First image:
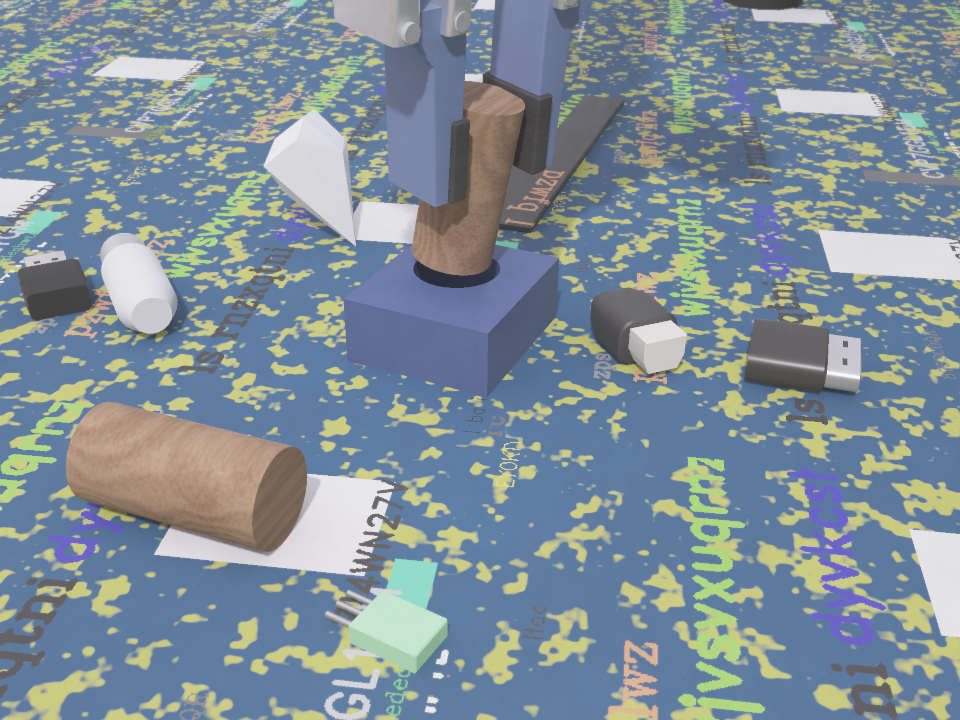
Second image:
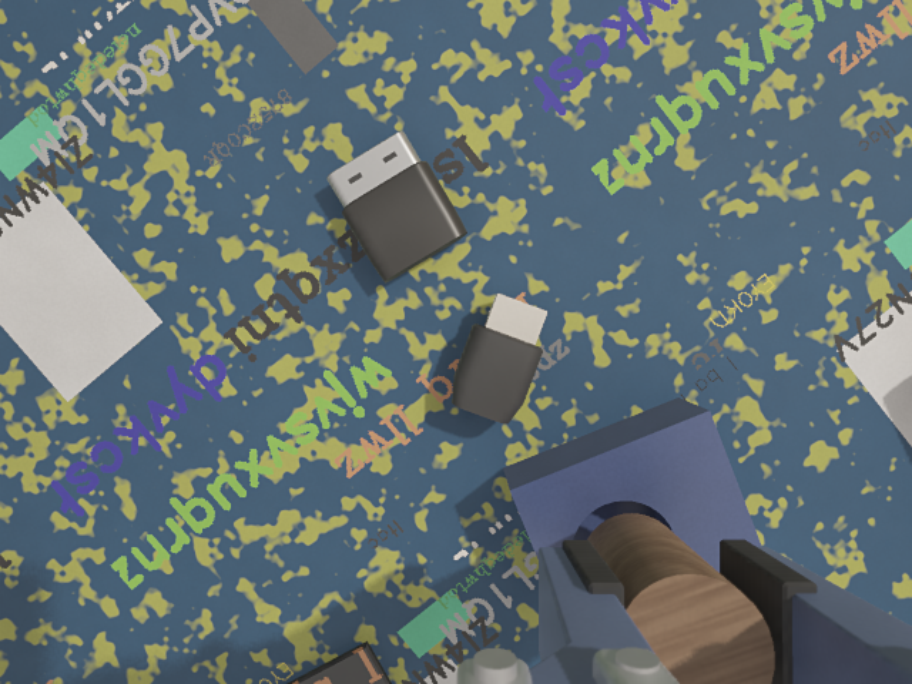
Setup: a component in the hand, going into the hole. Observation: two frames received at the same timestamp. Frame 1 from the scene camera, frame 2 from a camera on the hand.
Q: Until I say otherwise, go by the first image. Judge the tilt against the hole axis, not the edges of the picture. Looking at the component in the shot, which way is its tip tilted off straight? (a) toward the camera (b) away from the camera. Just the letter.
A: b
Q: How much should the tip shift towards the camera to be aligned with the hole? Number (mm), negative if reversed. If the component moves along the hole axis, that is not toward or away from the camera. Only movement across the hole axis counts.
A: 0.3
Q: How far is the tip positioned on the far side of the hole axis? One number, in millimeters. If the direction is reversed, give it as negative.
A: 0.3
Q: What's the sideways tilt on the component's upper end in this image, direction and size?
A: Right, 9.8°
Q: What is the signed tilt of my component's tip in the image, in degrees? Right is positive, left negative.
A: -9.8°
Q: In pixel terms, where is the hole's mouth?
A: (456, 268)
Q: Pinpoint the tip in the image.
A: (451, 254)
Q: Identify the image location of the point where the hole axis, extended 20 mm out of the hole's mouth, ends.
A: (456, 202)
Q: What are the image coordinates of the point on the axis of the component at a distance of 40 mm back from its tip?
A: (477, 121)
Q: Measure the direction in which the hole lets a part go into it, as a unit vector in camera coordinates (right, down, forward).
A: [-0.01, 0.85, 0.52]
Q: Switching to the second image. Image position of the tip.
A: (633, 565)
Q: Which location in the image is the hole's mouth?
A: (624, 552)
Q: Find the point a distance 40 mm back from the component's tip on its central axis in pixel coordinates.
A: (682, 635)
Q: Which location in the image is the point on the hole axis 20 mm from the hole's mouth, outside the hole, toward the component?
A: (652, 594)
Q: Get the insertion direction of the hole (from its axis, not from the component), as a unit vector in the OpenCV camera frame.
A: [0.00, -0.06, 1.00]
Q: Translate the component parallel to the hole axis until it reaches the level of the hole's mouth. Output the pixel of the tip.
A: (628, 557)
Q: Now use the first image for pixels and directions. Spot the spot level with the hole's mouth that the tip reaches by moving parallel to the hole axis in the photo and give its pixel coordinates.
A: (451, 267)
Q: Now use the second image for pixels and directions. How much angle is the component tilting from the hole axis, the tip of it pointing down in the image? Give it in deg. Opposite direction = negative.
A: 8.4
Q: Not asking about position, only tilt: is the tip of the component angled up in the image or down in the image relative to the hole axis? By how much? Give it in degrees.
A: down, 8.4°
